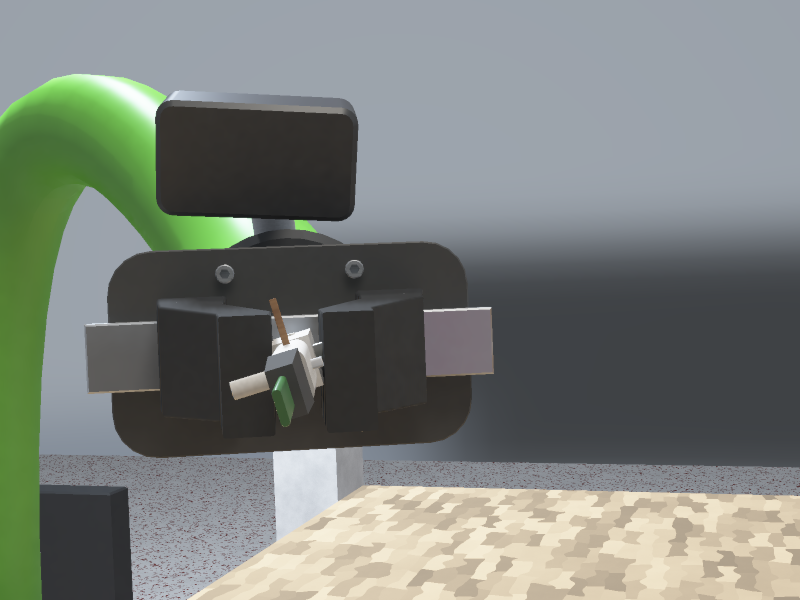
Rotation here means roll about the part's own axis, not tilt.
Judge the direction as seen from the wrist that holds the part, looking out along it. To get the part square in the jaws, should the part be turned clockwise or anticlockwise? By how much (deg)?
Anticlockwise, 15°
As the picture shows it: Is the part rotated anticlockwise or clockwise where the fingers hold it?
Anticlockwise
